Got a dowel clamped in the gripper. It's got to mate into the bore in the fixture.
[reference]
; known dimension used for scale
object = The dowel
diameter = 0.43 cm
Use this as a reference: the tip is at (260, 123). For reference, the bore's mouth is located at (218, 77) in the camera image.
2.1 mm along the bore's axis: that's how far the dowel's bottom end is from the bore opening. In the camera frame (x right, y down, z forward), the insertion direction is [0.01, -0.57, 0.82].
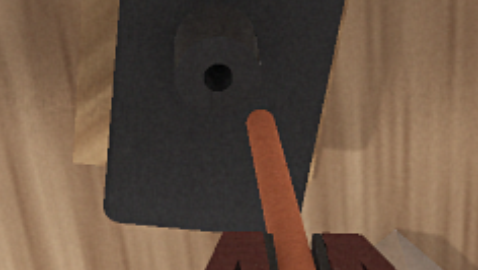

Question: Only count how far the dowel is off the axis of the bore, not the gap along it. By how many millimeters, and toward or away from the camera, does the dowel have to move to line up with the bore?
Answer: 7 mm toward the camera.
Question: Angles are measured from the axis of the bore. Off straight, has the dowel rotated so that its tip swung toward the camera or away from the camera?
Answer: Away from the camera
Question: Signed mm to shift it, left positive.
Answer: 6 mm
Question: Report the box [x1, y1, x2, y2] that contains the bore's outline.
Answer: [203, 63, 233, 91]
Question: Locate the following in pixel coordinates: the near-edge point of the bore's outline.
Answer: (216, 63)
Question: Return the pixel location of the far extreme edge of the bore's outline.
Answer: (219, 91)
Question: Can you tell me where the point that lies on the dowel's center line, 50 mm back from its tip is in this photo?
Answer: (291, 255)
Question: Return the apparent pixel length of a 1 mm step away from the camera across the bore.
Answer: 6.1
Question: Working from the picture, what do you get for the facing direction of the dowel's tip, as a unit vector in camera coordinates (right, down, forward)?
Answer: [0.01, -0.43, 0.90]
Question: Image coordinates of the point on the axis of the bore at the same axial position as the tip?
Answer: (218, 83)
